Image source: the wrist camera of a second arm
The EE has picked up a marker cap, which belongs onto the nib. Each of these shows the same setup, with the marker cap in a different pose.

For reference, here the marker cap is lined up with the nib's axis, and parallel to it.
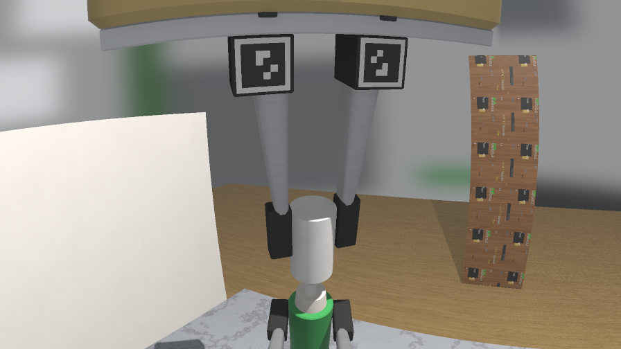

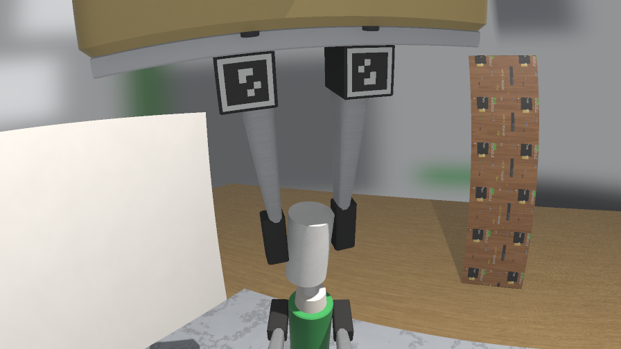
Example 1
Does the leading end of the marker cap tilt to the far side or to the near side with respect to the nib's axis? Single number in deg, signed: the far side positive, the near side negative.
-1
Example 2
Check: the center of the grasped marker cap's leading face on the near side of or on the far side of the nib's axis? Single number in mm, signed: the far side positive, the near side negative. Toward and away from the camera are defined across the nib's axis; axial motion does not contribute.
1.7
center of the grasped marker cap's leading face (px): [305, 273]
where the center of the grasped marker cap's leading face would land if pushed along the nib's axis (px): [305, 279]

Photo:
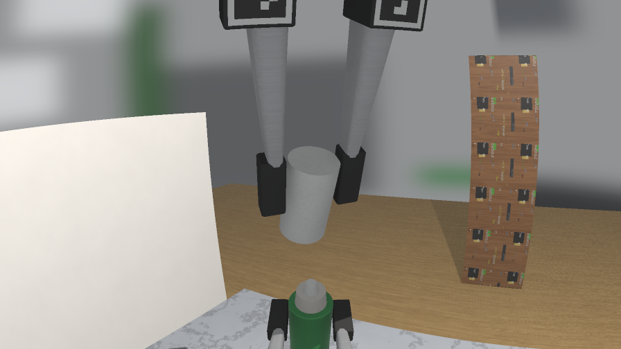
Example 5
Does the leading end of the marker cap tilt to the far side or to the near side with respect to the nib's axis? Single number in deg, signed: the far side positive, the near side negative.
8
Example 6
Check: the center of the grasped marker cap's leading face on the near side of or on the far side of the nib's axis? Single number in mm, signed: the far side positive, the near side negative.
0.8
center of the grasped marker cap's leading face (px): [302, 227]
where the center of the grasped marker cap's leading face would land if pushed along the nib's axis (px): [302, 280]

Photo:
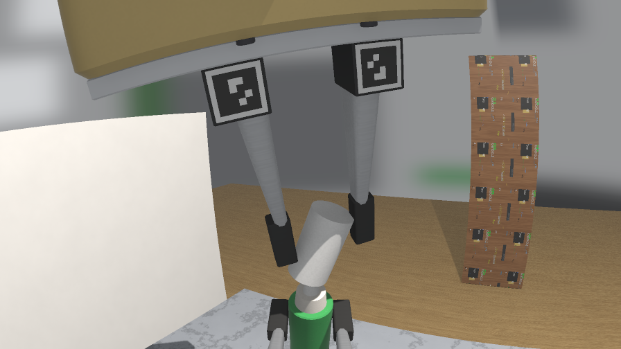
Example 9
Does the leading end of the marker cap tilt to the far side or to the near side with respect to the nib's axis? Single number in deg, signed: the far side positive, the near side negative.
-8
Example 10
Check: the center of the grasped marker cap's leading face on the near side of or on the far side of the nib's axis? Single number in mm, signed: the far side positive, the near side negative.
0.5
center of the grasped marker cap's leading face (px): [307, 273]
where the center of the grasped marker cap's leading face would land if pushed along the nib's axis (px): [307, 281]

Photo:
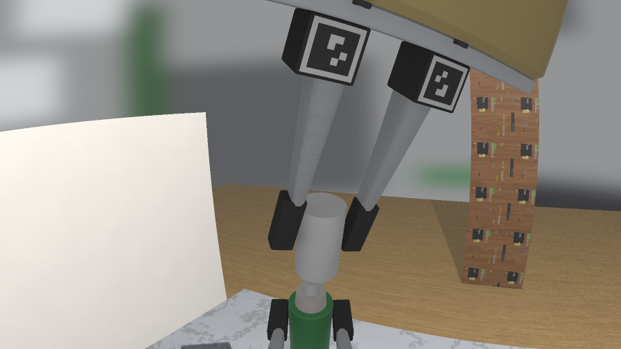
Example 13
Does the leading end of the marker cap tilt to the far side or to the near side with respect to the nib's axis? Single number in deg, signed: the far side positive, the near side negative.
-1
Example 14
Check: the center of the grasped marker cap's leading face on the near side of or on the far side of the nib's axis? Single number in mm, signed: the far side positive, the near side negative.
-1.8
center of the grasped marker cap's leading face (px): [316, 268]
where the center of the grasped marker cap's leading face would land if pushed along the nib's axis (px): [315, 285]

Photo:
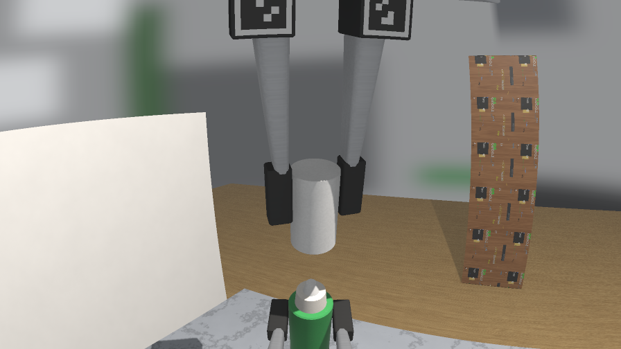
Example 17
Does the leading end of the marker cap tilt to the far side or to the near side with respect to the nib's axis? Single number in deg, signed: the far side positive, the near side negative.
0
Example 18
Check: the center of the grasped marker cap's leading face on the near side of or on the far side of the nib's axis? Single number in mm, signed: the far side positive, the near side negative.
0.0
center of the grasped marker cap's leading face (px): [313, 240]
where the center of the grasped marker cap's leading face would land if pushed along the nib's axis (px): [312, 282]

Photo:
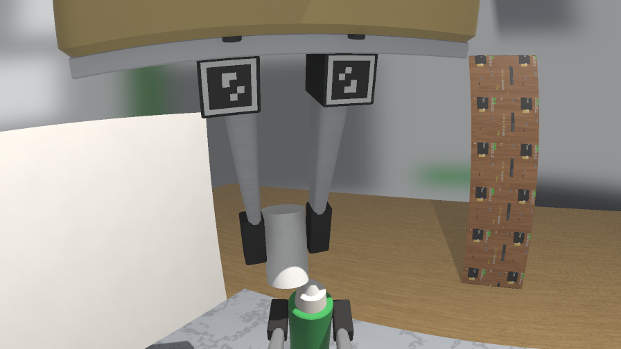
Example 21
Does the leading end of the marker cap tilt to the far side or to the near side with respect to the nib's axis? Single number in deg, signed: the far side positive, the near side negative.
-20
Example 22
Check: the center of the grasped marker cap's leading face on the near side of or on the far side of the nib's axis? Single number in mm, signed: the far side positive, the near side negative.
-2.1
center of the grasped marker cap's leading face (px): [288, 280]
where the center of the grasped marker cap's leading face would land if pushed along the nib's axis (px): [288, 285]
